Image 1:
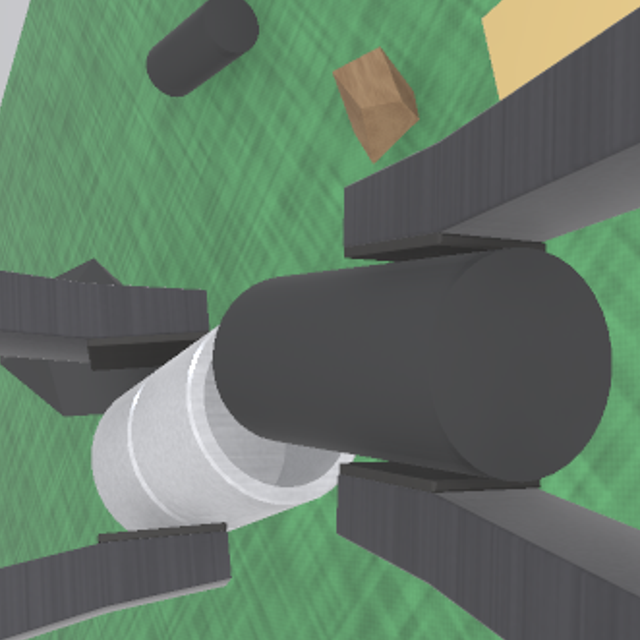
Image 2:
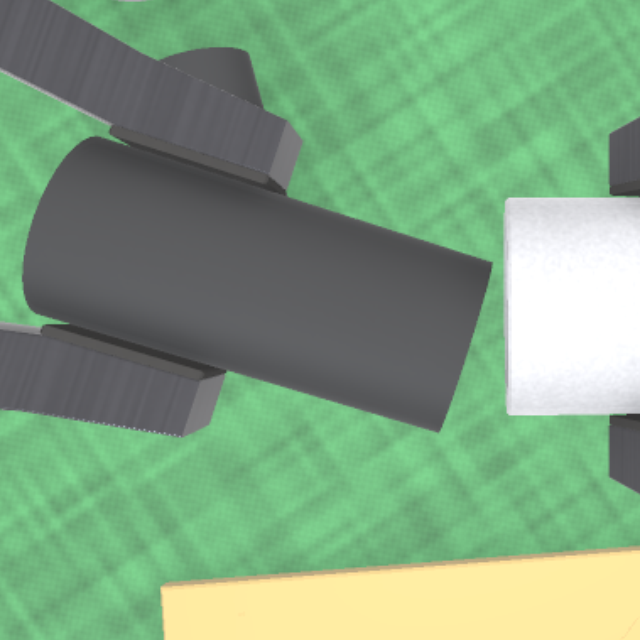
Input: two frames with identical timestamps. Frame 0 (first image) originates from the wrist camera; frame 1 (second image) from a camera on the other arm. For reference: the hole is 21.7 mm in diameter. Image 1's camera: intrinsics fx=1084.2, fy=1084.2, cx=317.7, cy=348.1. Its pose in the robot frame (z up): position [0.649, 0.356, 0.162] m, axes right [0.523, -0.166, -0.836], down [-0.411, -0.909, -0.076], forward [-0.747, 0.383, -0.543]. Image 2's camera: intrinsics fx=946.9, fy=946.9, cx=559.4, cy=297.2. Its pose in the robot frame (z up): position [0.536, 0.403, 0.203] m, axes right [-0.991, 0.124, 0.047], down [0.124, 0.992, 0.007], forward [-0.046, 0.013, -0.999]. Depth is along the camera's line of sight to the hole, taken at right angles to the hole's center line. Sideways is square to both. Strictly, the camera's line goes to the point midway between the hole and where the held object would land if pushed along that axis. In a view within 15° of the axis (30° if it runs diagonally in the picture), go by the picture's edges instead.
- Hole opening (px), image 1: (279, 405)
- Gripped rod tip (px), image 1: (288, 359)
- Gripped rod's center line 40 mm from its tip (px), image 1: (481, 363)
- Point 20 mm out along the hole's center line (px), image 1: (363, 360)
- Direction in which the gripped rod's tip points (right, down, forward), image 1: [-0.48, 0.00, 0.88]
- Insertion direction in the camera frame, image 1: [-0.52, 0.30, 0.80]
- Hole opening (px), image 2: (505, 306)
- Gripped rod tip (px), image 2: (465, 346)
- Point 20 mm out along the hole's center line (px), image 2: (337, 307)
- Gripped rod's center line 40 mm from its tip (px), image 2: (129, 243)
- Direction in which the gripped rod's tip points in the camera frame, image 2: [0.95, 0.30, 0.12]
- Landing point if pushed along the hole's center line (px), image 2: (506, 346)
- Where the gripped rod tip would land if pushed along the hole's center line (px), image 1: (270, 370)
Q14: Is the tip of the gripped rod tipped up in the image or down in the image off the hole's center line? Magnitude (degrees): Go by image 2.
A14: Down, 18 deg
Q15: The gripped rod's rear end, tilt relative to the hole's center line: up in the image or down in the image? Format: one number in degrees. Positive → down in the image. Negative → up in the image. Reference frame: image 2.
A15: -18
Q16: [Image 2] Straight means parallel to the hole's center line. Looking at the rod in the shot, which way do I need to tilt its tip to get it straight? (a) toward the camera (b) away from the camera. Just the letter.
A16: a
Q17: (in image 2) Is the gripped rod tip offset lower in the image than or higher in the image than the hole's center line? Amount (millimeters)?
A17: Lower, 4.8 mm
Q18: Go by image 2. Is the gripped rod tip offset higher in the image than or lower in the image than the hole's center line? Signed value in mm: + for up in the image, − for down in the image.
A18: -4.8
